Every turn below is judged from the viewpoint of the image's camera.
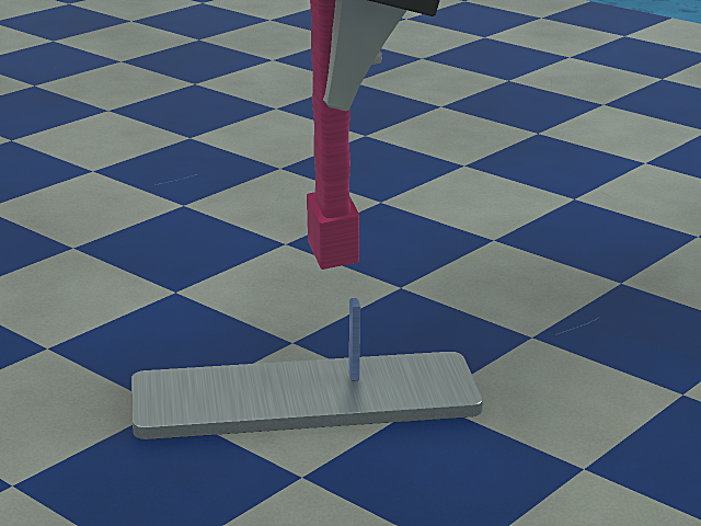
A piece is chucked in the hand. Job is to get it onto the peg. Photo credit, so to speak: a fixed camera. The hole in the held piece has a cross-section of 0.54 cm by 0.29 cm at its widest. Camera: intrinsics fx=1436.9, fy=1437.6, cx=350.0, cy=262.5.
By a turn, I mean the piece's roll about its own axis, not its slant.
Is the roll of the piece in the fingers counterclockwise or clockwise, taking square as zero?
Counterclockwise
